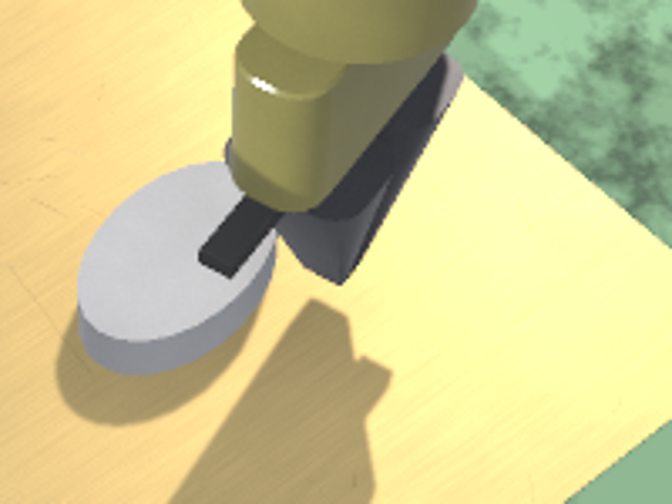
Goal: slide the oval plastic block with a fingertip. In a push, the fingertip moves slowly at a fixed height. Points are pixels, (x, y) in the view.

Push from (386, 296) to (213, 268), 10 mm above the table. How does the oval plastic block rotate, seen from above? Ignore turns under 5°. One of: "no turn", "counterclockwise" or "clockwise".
no turn
